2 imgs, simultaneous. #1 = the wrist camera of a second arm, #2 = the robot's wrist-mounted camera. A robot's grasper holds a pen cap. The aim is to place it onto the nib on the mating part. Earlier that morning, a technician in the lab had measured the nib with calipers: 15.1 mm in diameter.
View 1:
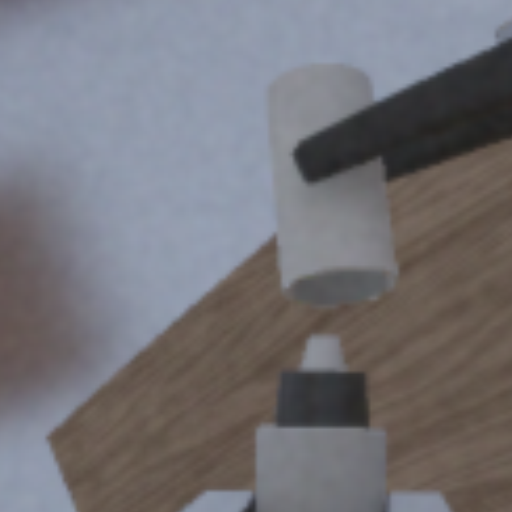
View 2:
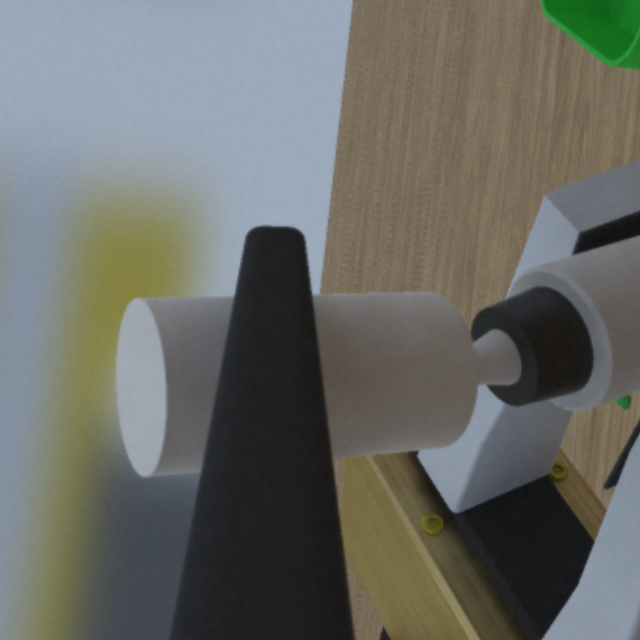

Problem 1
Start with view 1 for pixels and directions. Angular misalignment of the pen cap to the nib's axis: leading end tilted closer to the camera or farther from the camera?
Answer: closer

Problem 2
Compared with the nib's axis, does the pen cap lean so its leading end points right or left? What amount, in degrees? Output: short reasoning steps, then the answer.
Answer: Leading end at [340, 288]
30 mm back along its center line: [322, 124]
If it were straight, that would be at [346, 111]
The difference has a component of 23.1 px left
At about 5.88 px/mm, that's 23.1 / 5.88 = 3.9 mm
Its rear end leans asin(3.9 / 30) = 7° that way, so its leading end points right
Final answer: right, 7 deg

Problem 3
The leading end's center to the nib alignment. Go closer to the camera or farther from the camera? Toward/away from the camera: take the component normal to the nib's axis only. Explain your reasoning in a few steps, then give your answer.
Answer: View 1: leading end at [340, 288], nib at [324, 337]
View 2: leading end at [431, 369], nib at [467, 368]
Let g be the gap along the axis, d the offset away from view 1's camera, and s the offset to the right in view 1
s ≈ 2.3 mm
In view 1 it looks 8.0 mm out along the axis: 1.0 g - 0.09 d = 8.0
In view 2 it looks -1.3 mm across the axis (down is positive): -0.55 d + 0.83 s = -1.3
Solving: g = 8.5 mm, d = 5.8 mm
Final answer: closer
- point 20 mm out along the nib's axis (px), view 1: [328, 210]
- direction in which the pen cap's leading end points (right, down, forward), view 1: [0.12, 0.98, -0.18]
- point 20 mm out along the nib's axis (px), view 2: [333, 413]
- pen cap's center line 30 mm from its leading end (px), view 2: [199, 383]
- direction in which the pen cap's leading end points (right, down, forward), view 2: [0.93, -0.01, 0.38]
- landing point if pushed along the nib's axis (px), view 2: [488, 350]
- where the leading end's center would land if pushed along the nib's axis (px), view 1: [338, 340]

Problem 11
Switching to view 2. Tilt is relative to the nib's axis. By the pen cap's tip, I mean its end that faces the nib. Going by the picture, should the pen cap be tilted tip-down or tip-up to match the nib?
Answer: tip-up

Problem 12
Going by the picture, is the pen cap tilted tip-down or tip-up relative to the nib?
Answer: tip-down
